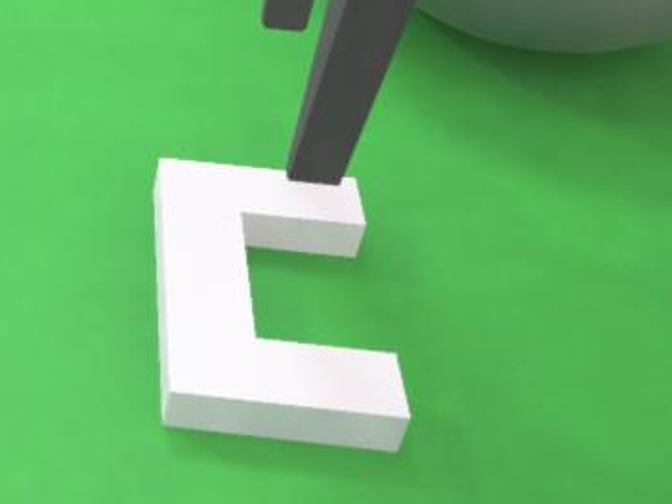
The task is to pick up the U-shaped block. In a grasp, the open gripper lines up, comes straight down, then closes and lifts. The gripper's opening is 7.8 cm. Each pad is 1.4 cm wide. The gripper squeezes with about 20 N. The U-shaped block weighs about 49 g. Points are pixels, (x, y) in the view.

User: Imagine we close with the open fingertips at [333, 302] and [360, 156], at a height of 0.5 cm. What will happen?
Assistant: It's held firmly, and lifts cleanly.
